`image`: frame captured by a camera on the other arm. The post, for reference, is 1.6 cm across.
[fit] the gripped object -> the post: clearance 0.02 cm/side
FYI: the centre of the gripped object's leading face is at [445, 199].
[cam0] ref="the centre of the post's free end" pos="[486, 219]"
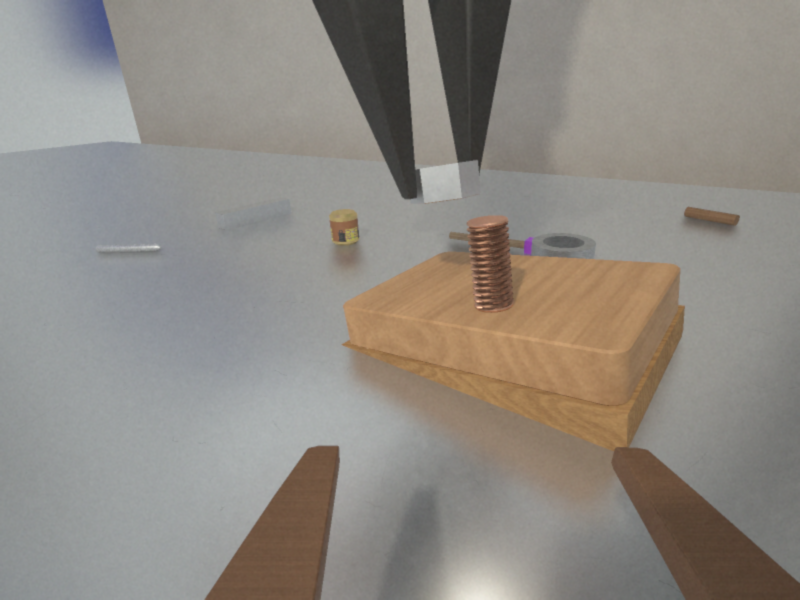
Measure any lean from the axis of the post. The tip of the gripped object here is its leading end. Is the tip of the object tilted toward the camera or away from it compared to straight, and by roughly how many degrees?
Toward the camera, 5°
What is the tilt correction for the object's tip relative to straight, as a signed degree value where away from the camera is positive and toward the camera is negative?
+5°
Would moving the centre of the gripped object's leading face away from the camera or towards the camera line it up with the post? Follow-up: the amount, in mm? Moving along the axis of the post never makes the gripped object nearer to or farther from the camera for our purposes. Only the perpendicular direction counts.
Towards, 22 mm
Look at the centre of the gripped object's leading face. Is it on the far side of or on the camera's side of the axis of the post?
Far side
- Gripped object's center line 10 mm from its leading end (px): [442, 174]
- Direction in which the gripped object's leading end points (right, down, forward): [0.15, 0.96, 0.26]
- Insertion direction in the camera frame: [0.15, 0.93, 0.34]
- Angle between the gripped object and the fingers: 0°
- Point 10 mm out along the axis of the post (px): [484, 192]
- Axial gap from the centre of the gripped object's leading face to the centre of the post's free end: 6 mm
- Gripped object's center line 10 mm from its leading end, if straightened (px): [442, 174]
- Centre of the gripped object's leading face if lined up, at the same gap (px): [485, 203]
